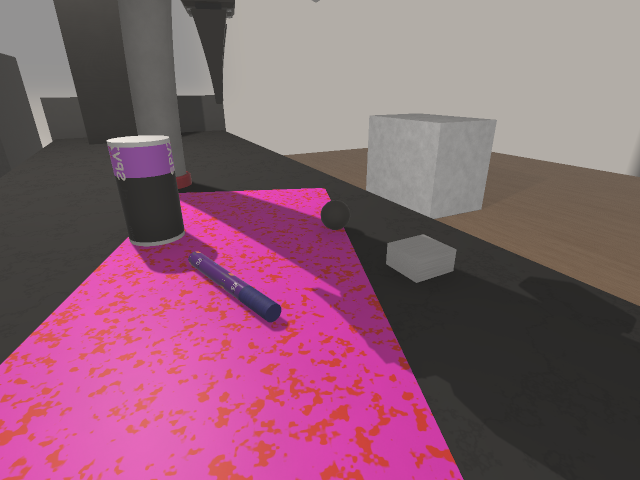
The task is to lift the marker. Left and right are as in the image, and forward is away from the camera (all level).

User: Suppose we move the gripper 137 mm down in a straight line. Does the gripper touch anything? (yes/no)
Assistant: no
